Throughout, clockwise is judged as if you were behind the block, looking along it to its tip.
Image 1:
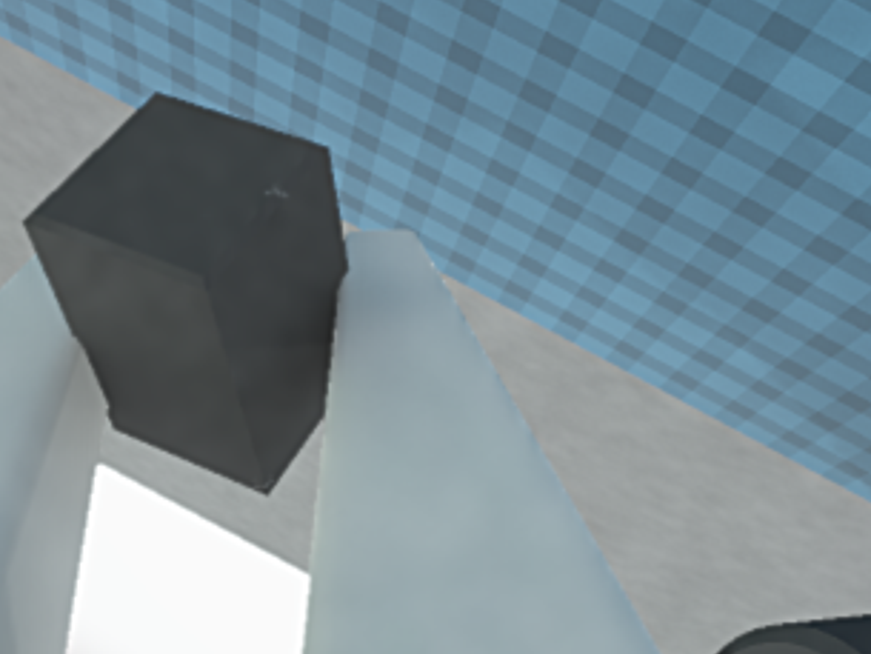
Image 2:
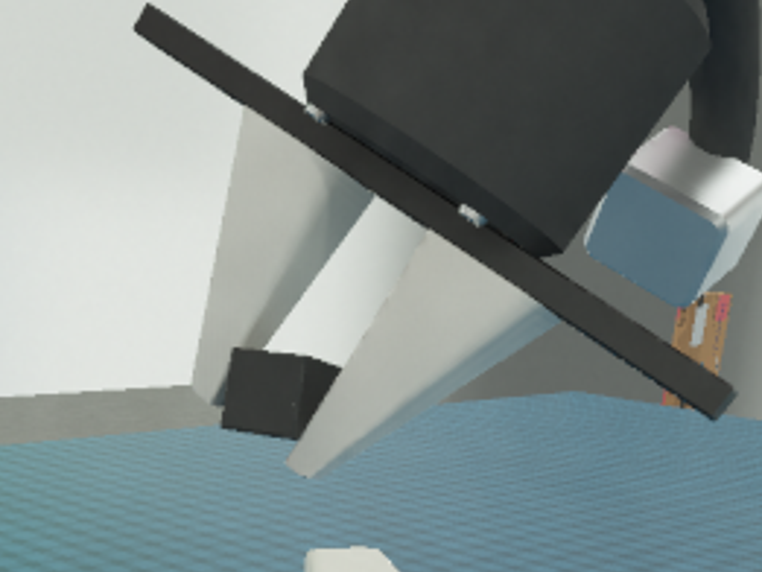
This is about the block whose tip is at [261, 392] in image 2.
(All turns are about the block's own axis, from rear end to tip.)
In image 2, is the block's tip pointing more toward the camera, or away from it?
toward
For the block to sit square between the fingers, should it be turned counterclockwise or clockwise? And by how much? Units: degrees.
28° counterclockwise
